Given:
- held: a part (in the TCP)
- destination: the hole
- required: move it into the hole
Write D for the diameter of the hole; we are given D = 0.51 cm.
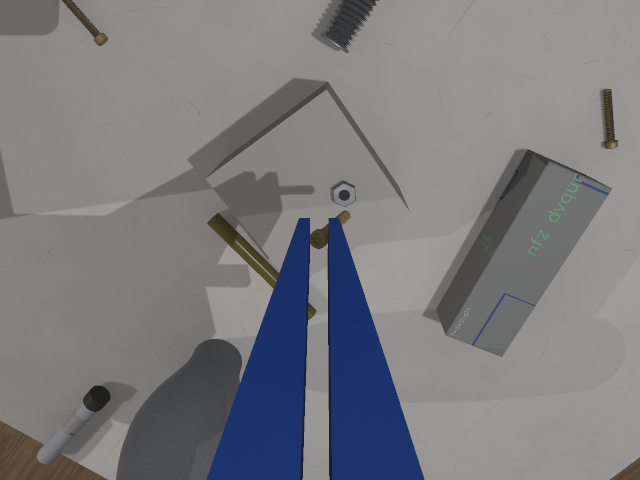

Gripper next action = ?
Tilt the part's rear end 20° right and 2° away from the camera, pivoting on its tip. Shift the part 2.5 mm away from the camera. Then push it straight in.
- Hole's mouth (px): [344, 195]
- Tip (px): [345, 215]
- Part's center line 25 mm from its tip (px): [322, 236]
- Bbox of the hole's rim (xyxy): [338, 189, 350, 200]
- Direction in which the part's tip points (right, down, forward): [0.37, -0.33, 0.87]
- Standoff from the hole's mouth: 35.4 mm
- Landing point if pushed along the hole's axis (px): [344, 189]
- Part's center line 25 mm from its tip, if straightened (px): [347, 238]
